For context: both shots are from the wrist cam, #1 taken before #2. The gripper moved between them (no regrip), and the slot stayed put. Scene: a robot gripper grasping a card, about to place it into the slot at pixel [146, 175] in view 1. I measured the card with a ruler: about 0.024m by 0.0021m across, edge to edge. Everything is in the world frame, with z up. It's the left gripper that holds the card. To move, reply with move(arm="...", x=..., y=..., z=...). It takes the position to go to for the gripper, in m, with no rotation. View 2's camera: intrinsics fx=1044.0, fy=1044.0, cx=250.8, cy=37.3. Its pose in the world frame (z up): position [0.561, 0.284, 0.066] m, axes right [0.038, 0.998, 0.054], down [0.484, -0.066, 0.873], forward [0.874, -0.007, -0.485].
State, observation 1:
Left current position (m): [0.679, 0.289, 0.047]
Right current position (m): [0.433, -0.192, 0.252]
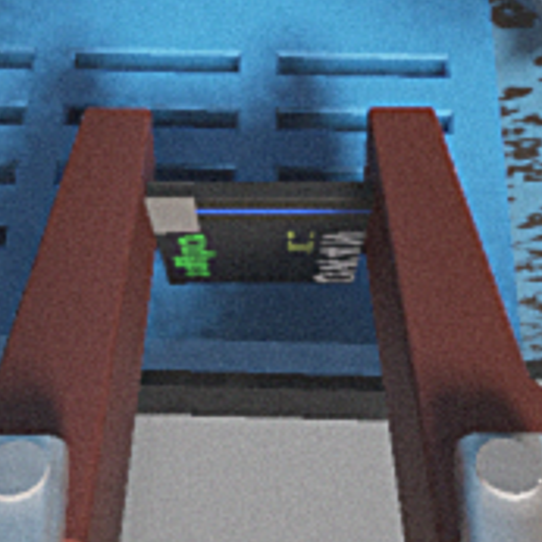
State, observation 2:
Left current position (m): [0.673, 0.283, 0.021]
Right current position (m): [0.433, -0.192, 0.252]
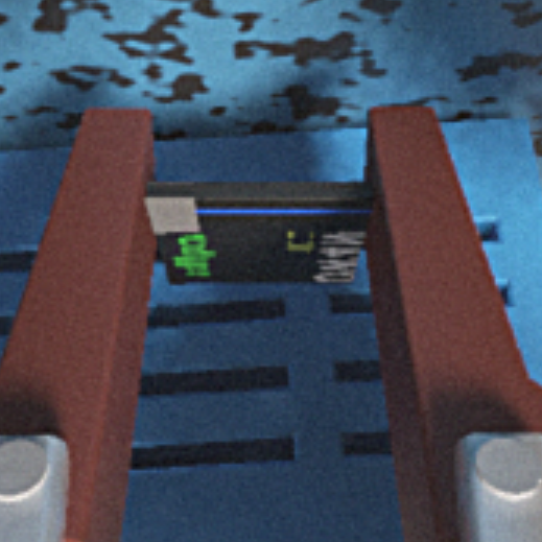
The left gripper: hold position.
move(arm="left", x=0.673, y=0.283, z=0.021)
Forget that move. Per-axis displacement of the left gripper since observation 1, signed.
[-0.006, -0.006, -0.026]
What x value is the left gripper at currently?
0.673
